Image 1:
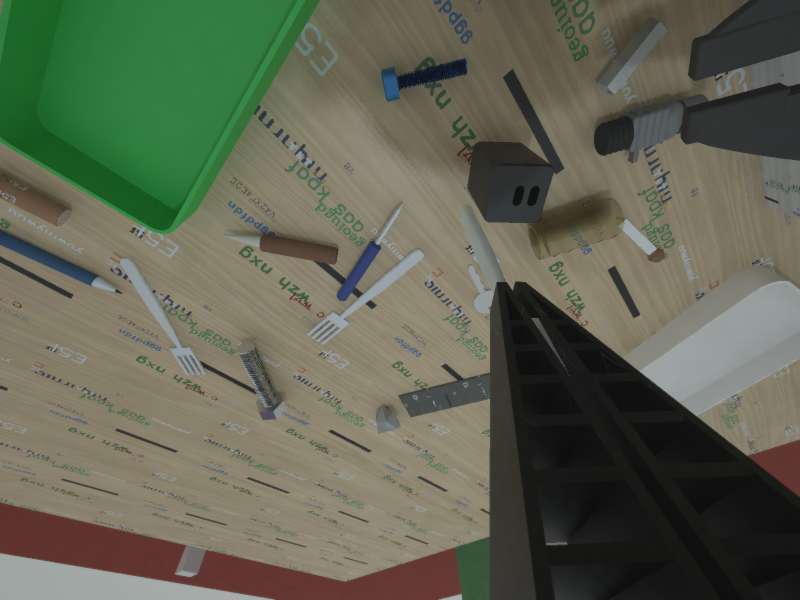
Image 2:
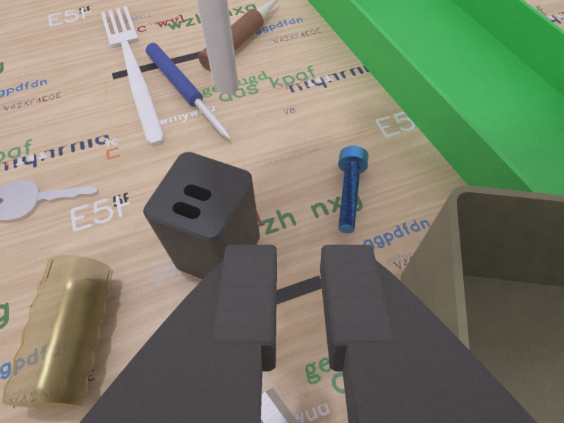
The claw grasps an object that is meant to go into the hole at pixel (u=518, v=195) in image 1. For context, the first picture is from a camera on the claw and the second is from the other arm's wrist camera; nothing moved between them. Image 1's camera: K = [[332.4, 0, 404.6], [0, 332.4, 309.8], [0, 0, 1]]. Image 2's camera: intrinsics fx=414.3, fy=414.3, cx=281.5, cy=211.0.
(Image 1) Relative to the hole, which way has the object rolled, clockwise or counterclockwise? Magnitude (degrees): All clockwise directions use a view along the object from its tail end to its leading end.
Counterclockwise, 1°
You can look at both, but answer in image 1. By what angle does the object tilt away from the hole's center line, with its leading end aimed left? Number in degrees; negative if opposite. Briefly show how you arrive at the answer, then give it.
Leading end at (464,211)
50 mm back along its center line: (488,263)
If it were straight, that would be at (488,263)
The difference has a component of 0.0 px right
At about 2.61 px/mm, that's 0.0 / 2.61 = 0.0 mm
Its tail end leans asin(0.0 / 50) = 0° that way
Answer: 0
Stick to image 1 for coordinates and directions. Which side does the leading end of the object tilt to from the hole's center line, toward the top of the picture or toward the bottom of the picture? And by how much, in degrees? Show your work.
Leading end at (464,211)
50 mm back along its center line: (488,263)
If it were straight, that would be at (488,263)
The difference has a component of 0.0 px toward the bottom of the picture
At about 2.33 px/mm, that's 0.0 / 2.33 = 0.0 mm
Its tail end leans asin(0.0 / 50) = 0° that way
Answer: 0°
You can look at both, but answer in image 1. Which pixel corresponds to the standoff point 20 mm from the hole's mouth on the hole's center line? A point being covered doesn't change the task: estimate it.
(530,210)
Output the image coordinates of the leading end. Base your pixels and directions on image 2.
(227,92)
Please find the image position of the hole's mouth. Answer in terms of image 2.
(197,192)
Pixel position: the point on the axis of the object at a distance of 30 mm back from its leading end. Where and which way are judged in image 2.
(215,19)
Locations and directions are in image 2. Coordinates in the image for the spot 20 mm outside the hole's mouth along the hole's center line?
(185,160)
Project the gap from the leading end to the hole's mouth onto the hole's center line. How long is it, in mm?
20.4 mm
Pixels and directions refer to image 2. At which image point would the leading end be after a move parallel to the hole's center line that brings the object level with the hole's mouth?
(233,129)
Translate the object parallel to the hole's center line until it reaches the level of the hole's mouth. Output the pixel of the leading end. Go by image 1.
(457,196)
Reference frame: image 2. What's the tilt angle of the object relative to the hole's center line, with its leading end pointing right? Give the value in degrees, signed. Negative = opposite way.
0
